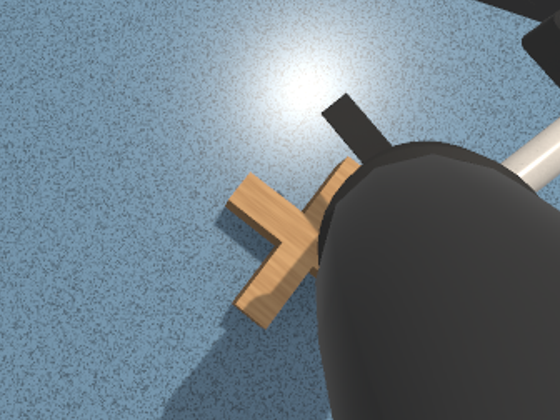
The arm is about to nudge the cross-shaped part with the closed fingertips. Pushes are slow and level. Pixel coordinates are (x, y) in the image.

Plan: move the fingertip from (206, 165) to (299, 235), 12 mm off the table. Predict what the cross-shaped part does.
It slides along with almost no turn.
